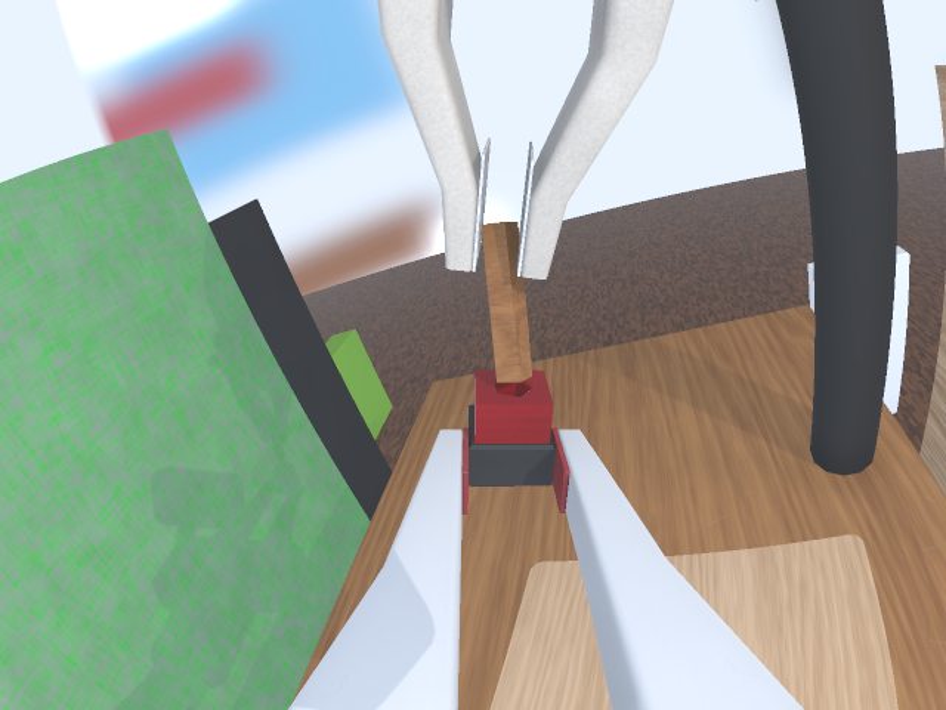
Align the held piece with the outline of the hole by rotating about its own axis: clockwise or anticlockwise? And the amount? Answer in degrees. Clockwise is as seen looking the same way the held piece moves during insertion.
0°
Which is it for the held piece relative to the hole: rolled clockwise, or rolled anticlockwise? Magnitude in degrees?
0°
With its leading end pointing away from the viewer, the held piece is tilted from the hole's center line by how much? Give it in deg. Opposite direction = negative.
-14
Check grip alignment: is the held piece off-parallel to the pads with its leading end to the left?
no
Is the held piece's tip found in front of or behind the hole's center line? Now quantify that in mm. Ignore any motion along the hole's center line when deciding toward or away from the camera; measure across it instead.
0.1 mm in front
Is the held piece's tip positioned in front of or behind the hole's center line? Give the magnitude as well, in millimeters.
0.1 mm in front
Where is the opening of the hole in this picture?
(511, 386)
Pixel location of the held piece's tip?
(512, 378)
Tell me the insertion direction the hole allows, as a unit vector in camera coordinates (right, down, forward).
[0.00, 0.90, 0.43]
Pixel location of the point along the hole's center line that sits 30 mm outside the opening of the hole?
(516, 268)
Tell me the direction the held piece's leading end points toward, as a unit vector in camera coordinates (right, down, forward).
[0.11, 0.98, 0.19]
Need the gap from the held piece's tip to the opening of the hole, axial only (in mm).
2.3
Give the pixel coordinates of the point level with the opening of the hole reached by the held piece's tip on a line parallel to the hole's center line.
(512, 386)
